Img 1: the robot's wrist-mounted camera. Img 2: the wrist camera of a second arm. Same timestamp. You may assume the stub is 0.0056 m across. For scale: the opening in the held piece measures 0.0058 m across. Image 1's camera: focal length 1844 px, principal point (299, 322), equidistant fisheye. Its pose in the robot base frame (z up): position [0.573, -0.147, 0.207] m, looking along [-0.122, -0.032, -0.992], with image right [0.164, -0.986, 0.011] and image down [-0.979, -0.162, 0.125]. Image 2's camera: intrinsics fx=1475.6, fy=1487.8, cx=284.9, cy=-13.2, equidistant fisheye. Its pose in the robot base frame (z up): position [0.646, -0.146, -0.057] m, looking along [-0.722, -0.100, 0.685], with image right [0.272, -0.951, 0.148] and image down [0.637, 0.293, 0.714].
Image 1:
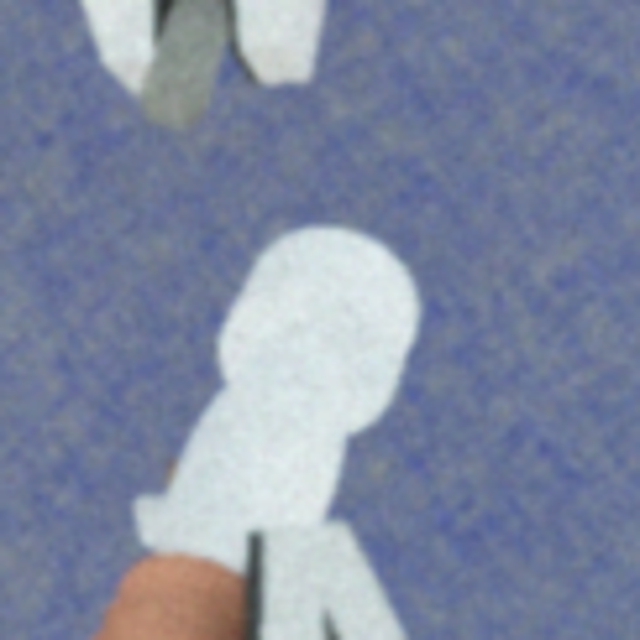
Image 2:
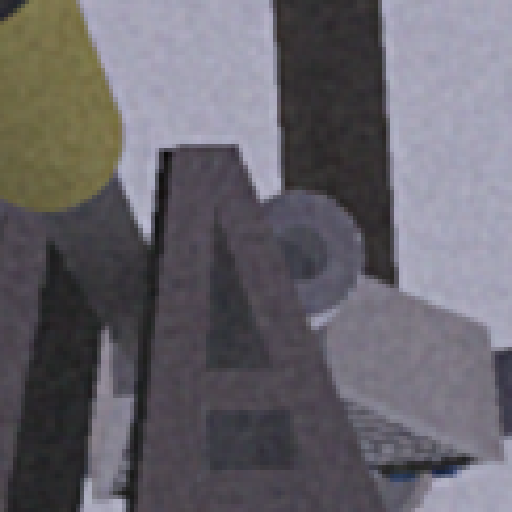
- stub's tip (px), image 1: (173, 98)
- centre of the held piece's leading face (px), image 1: (334, 300)
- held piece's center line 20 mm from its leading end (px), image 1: (270, 445)
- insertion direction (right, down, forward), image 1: [0.04, -0.42, 0.91]
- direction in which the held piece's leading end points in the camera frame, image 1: [0.24, -0.52, 0.82]
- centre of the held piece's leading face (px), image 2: (300, 253)
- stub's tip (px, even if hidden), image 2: (177, 386)
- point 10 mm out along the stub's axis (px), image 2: (190, 411)
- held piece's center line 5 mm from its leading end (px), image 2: (292, 264)
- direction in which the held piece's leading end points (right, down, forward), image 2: [0.16, -0.39, -0.91]
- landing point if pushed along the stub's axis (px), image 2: (295, 225)
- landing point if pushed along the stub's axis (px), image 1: (336, 259)
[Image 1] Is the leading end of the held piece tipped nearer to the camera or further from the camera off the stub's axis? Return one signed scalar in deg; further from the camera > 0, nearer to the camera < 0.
-9.5
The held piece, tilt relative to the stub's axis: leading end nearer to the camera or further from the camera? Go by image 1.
nearer
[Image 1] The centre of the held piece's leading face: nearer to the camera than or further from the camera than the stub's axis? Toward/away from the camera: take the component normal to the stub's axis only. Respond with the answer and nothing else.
further
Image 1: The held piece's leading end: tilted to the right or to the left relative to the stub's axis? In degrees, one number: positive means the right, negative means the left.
9.9
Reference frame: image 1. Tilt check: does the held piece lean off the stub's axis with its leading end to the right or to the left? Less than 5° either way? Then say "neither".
right
